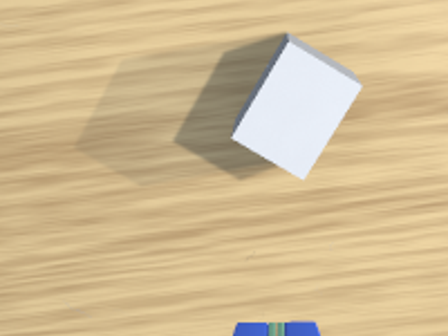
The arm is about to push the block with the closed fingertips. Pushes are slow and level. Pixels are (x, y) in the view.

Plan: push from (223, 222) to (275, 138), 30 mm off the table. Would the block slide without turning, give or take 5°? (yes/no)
yes
